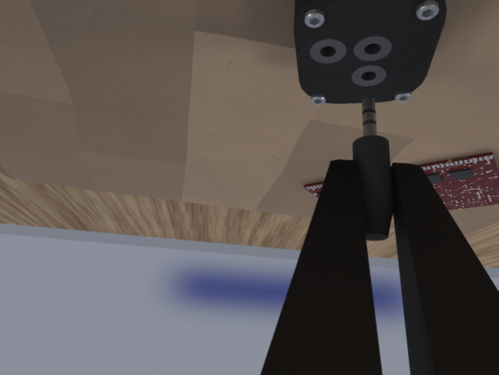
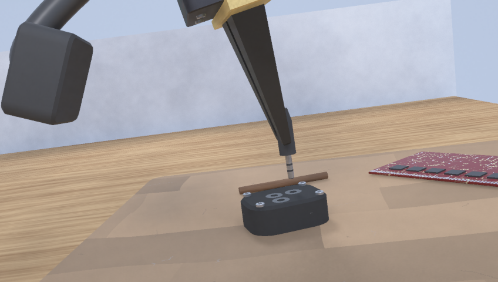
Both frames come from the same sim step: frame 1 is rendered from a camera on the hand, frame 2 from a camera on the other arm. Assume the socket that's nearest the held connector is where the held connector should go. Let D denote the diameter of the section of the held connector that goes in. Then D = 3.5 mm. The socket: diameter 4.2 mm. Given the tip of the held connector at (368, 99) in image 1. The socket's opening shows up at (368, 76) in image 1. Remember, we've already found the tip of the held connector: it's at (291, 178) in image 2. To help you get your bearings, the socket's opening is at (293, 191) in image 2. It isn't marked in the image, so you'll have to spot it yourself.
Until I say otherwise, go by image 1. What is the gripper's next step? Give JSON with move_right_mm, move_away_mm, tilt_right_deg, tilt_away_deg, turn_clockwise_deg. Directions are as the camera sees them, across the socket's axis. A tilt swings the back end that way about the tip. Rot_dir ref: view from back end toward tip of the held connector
{"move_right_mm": 0.4, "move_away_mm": 0.3, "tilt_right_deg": 0, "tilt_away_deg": 1, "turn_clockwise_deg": 0}
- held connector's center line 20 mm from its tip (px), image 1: (371, 164)
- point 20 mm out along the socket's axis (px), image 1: (371, 138)
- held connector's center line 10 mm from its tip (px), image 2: (288, 160)
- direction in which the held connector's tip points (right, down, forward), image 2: [0.15, 0.98, 0.16]
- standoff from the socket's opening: 7.9 mm
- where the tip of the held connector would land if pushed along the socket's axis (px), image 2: (292, 192)
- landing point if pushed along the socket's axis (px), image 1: (367, 75)
